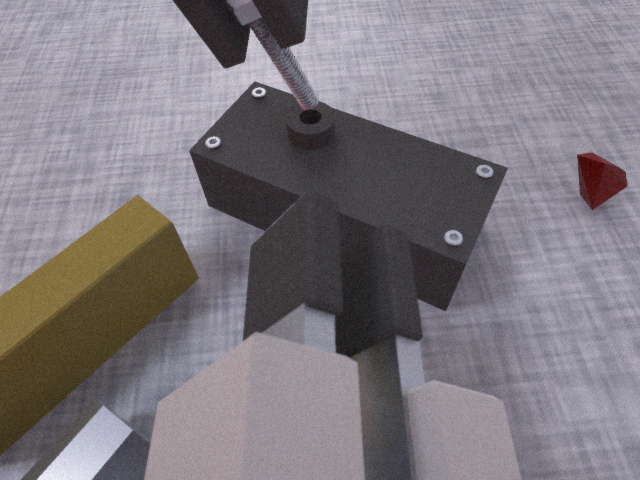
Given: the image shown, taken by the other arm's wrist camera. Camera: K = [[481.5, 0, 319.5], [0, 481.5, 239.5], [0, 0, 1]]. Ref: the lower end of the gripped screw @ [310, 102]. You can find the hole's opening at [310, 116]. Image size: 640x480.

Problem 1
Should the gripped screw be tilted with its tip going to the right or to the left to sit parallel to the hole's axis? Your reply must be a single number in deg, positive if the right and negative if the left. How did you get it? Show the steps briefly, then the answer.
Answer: Tip at [310, 102]
30 mm back along its center line: [259, 18]
If it were straight, that would be at [304, 3]
The difference has a component of 46.6 px to the left
At about 4.13 px/mm, that's 46.6 / 4.13 = 11.3 mm
Its top leans asin(11.3 / 30) = 22° that way, so its tip points to the right
=> -22
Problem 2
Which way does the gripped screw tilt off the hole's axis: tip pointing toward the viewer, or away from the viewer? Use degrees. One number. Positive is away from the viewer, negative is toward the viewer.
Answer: 3
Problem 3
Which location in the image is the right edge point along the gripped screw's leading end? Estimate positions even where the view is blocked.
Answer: [319, 99]
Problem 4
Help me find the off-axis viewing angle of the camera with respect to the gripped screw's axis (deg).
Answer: 51°
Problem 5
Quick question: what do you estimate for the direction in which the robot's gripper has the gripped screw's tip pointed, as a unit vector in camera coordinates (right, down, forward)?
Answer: [0.40, 0.45, 0.80]
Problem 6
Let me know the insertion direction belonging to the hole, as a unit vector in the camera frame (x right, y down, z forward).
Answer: [0.03, 0.56, 0.83]
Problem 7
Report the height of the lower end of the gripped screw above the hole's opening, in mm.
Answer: 5.3 mm
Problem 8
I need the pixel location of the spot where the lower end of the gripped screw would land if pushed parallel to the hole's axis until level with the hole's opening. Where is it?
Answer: [310, 116]
